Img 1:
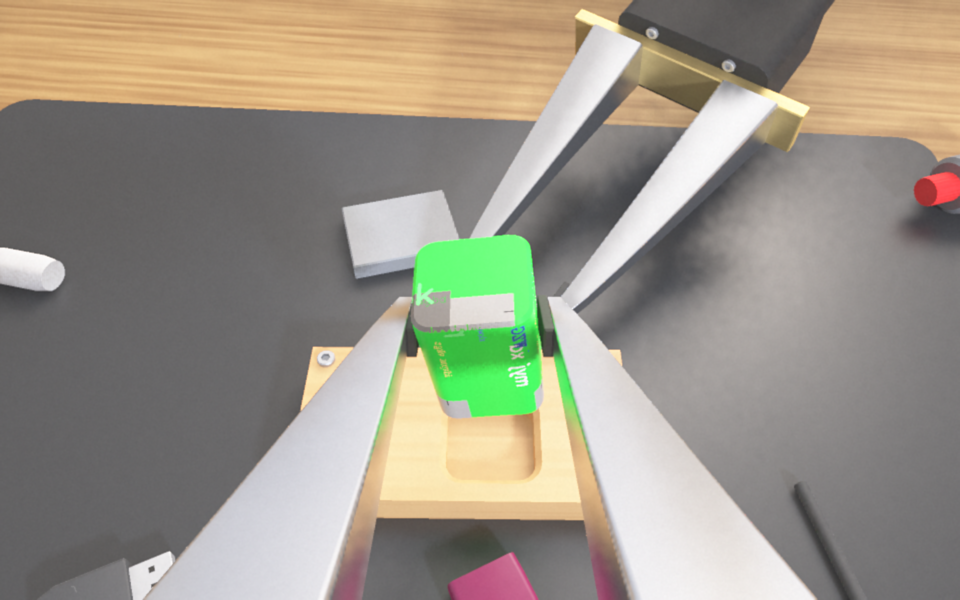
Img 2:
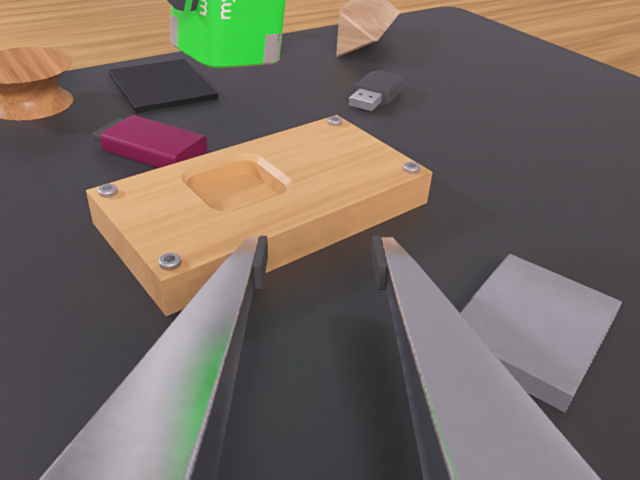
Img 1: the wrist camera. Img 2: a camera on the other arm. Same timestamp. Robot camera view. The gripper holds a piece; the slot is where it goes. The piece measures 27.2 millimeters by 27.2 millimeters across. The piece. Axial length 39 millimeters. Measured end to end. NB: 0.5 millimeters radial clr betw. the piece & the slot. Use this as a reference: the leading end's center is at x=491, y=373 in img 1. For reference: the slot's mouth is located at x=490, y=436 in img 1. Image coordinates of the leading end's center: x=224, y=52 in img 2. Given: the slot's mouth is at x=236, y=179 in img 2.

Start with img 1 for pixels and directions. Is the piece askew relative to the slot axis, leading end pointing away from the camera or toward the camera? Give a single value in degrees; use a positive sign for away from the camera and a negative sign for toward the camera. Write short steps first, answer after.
Leading end at x=491, y=373
30 mm back along its center line: x=476, y=303
If it were straight, that would be at x=493, y=302
The difference has a component of 0.5 px toward the camera
At about 3.3 px/mm, that's 0.5 / 3.3 = 0.2 mm
Its rear end leans asin(0.2 / 30) = 0° that way
So: 0
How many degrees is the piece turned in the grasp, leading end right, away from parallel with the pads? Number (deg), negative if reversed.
8
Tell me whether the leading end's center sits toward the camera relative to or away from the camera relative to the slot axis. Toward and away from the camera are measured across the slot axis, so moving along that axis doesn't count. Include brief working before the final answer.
Img 1: leading end at x=491, y=373, slot at x=490, y=436
Img 2: leading end at x=224, y=52, slot at x=236, y=179
Let g be the gap along the axis, d the offset away from img 1's camera, and s the offset to the right in img 1
s ≈ -0.2 mm
In img 1 it looks 16.6 mm out along the axis: 0.47 g + 0.88 d = 16.6
In img 2 it looks 39.5 mm out along the axis: 0.85 g - 0.46 d - 0.25 s = 39.5
Solving: g = 43.9 mm, d = -4.6 mm
So: Toward
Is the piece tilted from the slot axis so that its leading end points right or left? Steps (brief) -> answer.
Leading end at x=491, y=373
30 mm back along its center line: x=476, y=303
If it were straight, that would be at x=493, y=302
The difference has a component of 16.6 px left
At about 4.25 px/mm, that's 16.6 / 4.25 = 3.9 mm
Its rear end leans asin(3.9 / 30) = 7° that way, so its leading end points right
So: Right
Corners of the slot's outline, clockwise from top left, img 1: x=448, y=397, x=533, y=398, x=536, y=478, x=444, y=477
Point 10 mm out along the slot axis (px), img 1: x=491, y=420
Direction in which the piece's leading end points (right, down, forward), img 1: [0.13, 0.63, 0.77]
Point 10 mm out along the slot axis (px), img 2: x=235, y=154
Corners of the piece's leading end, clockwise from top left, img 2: x=168, y=42, x=237, y=39, x=281, y=63, x=209, y=69
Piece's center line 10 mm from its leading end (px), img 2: x=226, y=20
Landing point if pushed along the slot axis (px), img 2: x=230, y=173
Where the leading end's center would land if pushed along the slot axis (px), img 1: x=489, y=449
